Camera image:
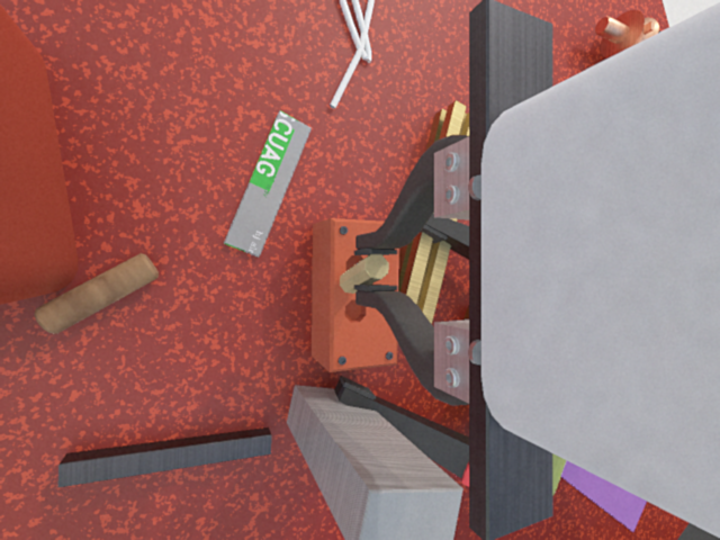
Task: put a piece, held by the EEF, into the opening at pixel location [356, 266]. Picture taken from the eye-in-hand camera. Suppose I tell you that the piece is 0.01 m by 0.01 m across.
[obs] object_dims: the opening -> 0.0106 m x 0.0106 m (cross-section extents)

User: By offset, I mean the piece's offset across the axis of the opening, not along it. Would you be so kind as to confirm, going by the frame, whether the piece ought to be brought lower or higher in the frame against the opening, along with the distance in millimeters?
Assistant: Higher, 7.6 mm
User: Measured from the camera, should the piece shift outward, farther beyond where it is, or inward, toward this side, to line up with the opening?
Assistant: Outward
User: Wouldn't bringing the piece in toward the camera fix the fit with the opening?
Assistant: No
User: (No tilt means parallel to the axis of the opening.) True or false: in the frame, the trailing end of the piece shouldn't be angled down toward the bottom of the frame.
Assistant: False
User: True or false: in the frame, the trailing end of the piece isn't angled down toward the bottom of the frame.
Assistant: True
